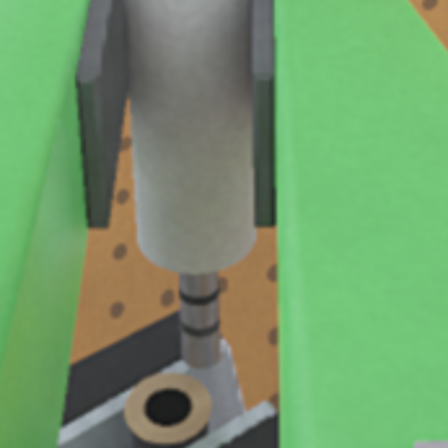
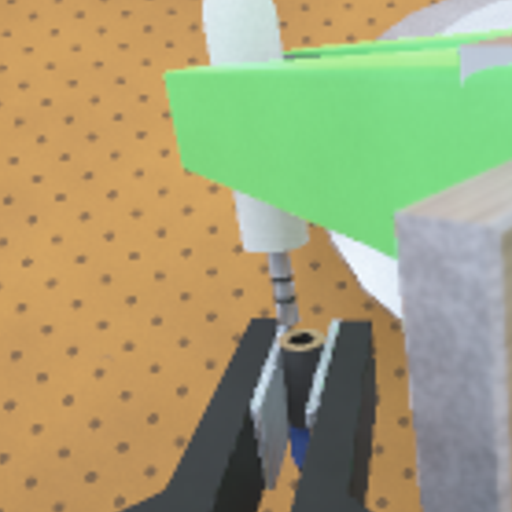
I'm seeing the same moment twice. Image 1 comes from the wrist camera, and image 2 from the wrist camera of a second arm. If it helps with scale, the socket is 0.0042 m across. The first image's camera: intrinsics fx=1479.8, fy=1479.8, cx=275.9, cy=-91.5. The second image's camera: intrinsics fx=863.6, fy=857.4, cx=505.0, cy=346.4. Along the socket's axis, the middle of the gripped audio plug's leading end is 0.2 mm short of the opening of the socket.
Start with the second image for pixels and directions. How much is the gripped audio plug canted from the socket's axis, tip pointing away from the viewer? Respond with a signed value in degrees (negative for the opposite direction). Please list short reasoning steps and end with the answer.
If it were straight, the gripped audio plug would be seen about 64° from end-on
It's seen about 67° from end-on
Its back end leans 67 - 64 = 3° away from the viewer, so its tip points toward the viewer
=> -3
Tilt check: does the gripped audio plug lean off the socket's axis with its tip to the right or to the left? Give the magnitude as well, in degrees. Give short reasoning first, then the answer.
Tip at [289, 324]
30 mm back along its center line: [259, 140]
If it were straight, that would be at [271, 142]
The difference has a component of 11.6 px to the left
At about 7.01 px/mm, that's 11.6 / 7.01 = 1.7 mm
Its back end leans asin(1.7 / 30) = 3° that way, so its tip points to the right
=> 3 deg right
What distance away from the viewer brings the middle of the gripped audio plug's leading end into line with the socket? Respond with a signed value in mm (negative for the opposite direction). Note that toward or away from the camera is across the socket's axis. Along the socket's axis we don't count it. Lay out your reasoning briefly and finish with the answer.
The second image: tip at [289, 324], socket at [301, 339]
The first image: tip at [201, 359], socket at [168, 407]
Let g be the gap along the axis, d the offset away from the second image's camera, and s the offset to the right in the second image
s ≈ -1.7 mm
In the second image it looks 2.7 mm out along the axis: 0.89 g + 0.45 d = 2.7
In the first image it looks 3.2 mm across the axis (right is positive): 0.79 d + 0.61 s = 3.2
Solving: g = 0.3 mm, d = 5.4 mm
=> -5.4
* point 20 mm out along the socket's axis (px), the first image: [156, 235]
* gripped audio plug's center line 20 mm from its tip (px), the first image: [195, 176]
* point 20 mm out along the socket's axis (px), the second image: [290, 219]
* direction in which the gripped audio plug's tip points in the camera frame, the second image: [0.04, 0.90, 0.43]
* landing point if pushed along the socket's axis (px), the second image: [289, 325]
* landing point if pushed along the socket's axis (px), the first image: [201, 361]
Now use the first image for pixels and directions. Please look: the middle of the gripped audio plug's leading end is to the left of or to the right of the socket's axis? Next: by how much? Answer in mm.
3.1 mm right
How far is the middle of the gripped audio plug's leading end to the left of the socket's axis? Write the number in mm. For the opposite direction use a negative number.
-3.1
